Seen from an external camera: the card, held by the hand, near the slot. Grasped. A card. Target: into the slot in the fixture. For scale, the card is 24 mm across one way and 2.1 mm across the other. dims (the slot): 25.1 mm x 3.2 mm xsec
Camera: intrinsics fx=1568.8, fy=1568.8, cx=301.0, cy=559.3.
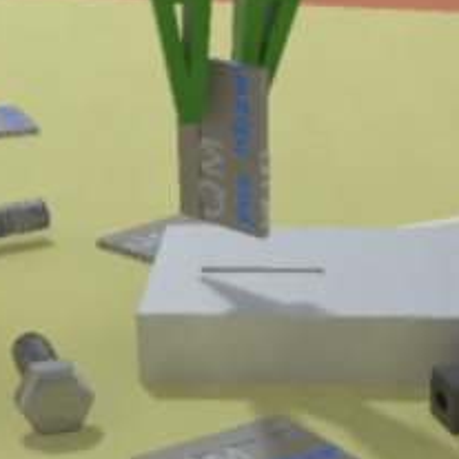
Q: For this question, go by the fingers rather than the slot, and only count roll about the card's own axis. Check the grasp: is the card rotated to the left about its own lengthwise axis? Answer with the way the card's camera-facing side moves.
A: No
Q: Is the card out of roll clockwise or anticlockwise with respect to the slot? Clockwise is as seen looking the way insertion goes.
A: Clockwise
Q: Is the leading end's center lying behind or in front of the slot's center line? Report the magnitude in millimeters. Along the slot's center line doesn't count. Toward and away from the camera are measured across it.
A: 6 mm in front
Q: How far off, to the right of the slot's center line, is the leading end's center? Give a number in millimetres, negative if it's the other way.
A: -8
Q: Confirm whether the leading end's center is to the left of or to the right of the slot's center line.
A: Left
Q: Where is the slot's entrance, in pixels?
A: (262, 270)
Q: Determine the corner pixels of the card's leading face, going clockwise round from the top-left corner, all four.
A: (180, 214), (188, 212), (269, 237), (262, 239)
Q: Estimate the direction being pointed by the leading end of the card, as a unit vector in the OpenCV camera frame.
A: [0.00, 0.87, 0.49]
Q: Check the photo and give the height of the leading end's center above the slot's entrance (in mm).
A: 11
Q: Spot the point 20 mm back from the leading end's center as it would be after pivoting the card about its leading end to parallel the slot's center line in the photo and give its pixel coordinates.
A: (221, 123)
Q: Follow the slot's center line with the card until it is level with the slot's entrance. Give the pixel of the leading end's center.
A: (225, 280)
